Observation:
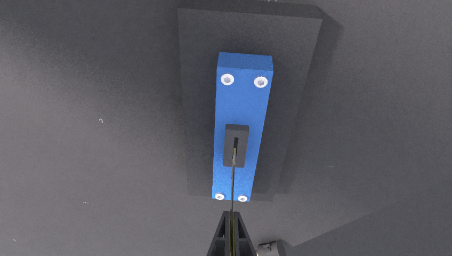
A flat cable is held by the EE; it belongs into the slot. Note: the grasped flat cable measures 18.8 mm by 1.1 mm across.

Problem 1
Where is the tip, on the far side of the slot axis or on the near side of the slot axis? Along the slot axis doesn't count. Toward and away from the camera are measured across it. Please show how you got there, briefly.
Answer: Tip at (234, 156), slot at (235, 150)
Gap along the axis ≈ 6.8 mm
Pushed straight in, it lands at (234, 147)
Its miss has a component of 2.7 px to the near side
Scale that way ≈ 1.21 px/mm
Offset = 2.7 / 1.21 = 2.2 mm
So: Near side

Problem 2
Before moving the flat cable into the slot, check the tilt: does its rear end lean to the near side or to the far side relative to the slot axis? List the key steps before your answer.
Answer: If it were straight, the flat cable would be seen about 47° from end-on
It's seen about 62° from end-on
Its rear end leans 62 - 47 = 15° to the far side, so its tip points to the near side
So: Far side

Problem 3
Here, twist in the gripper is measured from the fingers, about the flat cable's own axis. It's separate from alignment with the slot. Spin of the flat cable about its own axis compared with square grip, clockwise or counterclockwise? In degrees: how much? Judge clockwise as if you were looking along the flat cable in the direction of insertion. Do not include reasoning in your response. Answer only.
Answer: 0°

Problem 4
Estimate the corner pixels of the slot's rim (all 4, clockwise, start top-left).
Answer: (234, 137), (238, 137), (235, 161), (232, 161)

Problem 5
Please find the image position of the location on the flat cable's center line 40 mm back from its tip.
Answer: (230, 228)

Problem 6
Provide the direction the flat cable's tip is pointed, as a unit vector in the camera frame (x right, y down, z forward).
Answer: [0.06, -0.83, 0.55]

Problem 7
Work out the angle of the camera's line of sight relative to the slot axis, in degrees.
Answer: 46°

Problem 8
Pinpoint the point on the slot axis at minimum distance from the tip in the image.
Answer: (234, 158)

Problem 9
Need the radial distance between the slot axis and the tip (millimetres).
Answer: 2.3 mm
